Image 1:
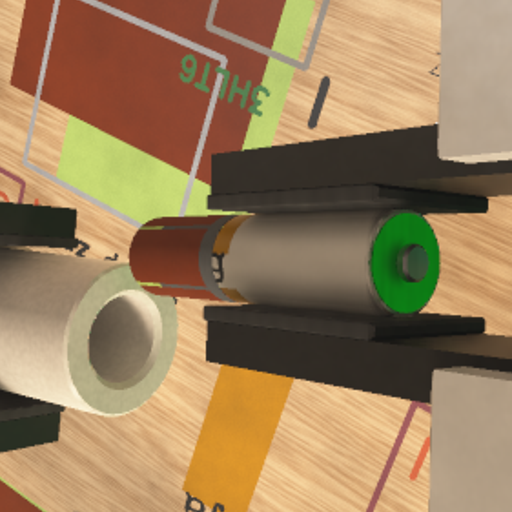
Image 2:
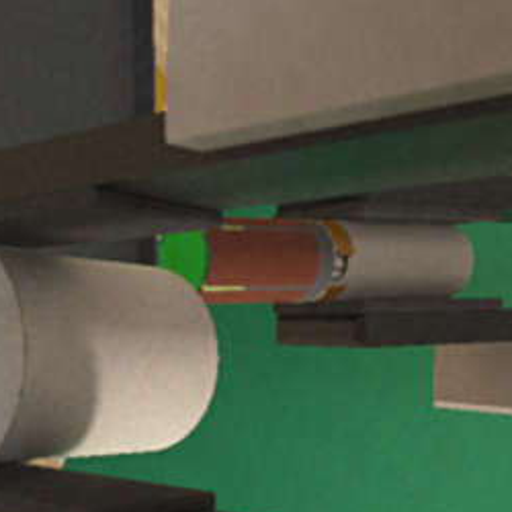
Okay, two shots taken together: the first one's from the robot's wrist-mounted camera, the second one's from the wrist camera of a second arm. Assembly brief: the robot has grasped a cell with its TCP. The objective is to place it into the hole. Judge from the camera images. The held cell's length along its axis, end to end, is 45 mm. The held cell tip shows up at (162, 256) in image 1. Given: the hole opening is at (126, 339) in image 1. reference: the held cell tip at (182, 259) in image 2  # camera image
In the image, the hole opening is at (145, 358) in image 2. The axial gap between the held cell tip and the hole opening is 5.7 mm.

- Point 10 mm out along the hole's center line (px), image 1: (181, 349)
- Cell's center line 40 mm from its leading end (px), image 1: (377, 262)
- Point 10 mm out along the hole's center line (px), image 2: (199, 360)
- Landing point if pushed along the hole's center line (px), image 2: (150, 255)
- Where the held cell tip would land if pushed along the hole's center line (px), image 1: (131, 253)
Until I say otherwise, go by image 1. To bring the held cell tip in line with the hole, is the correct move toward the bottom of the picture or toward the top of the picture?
Down
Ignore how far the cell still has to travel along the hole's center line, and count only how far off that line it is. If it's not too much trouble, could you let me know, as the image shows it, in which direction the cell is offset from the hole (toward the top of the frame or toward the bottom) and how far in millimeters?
Toward the top of the frame, 11.9 mm
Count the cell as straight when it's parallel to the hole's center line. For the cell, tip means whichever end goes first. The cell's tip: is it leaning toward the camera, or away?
away
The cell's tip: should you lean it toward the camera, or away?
toward
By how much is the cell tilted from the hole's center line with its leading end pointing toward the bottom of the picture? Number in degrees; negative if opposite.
1
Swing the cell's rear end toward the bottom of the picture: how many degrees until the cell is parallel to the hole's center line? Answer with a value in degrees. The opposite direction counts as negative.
1
